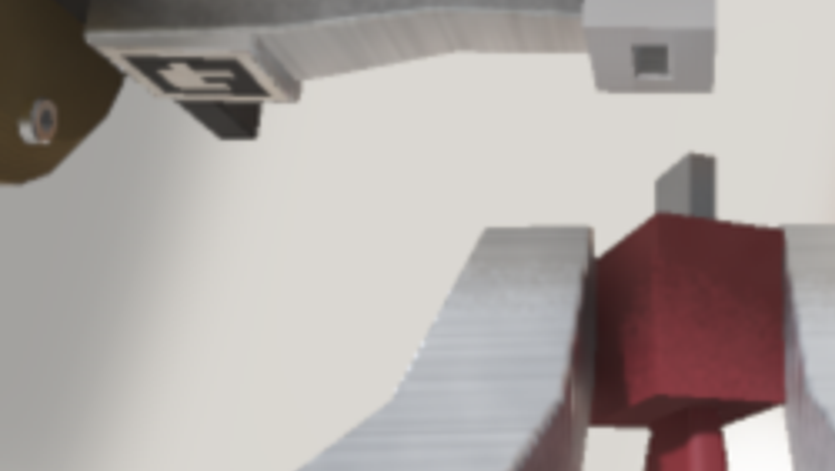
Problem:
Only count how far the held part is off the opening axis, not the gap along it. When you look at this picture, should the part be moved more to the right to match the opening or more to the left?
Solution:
left

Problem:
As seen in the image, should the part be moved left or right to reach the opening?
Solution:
Left

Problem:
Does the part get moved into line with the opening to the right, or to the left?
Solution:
left

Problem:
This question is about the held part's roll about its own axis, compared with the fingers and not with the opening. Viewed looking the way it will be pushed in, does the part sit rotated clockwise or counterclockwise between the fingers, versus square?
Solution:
clockwise

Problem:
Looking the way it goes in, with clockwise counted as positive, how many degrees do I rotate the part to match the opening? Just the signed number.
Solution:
-24.1

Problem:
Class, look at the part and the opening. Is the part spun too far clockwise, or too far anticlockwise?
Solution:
clockwise

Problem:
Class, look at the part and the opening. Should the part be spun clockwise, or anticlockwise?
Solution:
anticlockwise

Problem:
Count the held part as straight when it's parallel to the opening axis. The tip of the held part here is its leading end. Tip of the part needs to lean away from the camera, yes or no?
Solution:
No
